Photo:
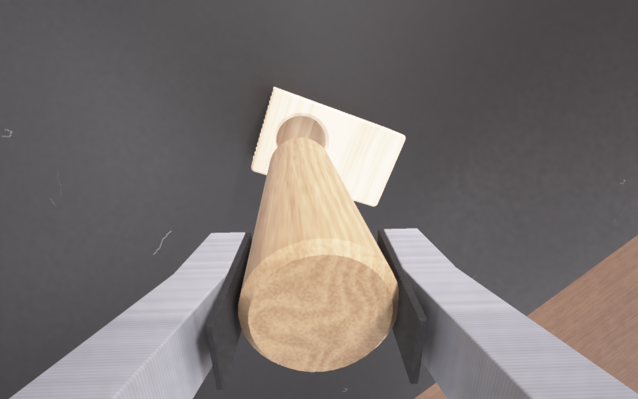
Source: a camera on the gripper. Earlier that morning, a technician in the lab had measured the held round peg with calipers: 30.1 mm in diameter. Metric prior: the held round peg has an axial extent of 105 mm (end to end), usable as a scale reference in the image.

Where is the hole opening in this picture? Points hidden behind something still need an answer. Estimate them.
(301, 142)

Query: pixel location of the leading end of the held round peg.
(300, 167)

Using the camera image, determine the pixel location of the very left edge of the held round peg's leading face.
(273, 168)

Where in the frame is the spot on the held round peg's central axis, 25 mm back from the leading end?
(302, 182)

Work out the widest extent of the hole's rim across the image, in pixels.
51 px

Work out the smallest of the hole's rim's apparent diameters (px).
50 px

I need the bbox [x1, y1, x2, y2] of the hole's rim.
[276, 116, 326, 166]

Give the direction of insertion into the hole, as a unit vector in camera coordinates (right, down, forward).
[-0.14, -0.35, 0.93]

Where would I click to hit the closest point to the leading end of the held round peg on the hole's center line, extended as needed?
(310, 161)

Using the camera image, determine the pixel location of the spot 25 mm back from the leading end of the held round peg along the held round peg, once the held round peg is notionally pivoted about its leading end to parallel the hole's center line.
(305, 182)

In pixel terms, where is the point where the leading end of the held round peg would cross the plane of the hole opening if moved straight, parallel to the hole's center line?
(293, 146)

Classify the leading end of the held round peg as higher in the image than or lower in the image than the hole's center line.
lower

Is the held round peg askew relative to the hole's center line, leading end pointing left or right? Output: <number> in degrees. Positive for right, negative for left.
3

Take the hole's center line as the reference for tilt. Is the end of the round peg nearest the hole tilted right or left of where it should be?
right
